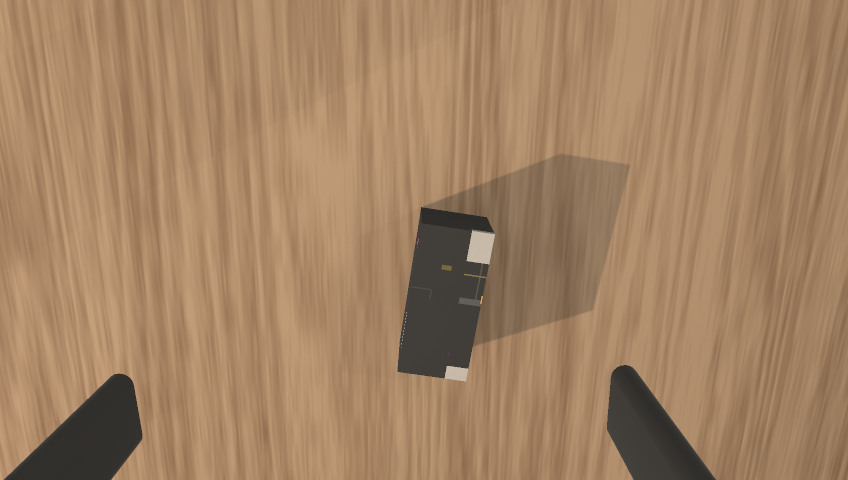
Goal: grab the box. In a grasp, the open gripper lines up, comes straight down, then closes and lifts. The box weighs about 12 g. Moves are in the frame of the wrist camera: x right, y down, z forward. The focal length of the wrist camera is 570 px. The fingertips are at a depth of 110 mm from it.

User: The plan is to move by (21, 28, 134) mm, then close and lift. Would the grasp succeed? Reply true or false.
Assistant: false

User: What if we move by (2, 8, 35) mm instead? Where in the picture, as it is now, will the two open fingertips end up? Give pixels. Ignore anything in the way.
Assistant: (216, 400) and (570, 394)

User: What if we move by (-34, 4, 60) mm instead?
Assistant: (126, 362) and (430, 357)
